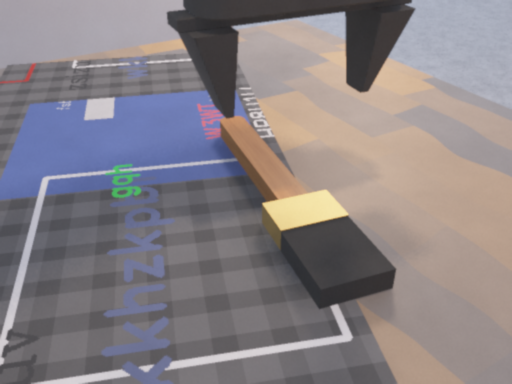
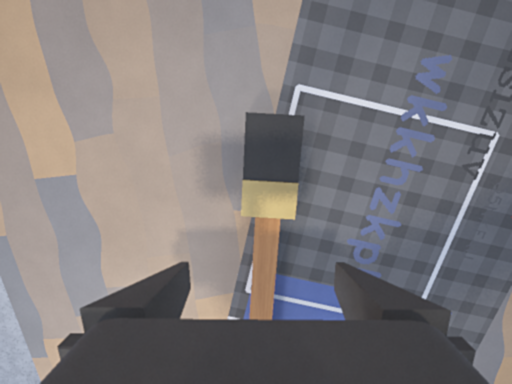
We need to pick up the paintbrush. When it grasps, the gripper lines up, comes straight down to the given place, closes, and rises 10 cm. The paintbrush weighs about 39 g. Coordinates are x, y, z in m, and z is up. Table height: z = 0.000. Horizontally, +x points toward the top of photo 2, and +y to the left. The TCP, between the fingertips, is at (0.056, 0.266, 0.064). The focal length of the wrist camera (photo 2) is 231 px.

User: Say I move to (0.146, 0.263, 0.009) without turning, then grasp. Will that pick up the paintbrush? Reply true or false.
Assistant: true
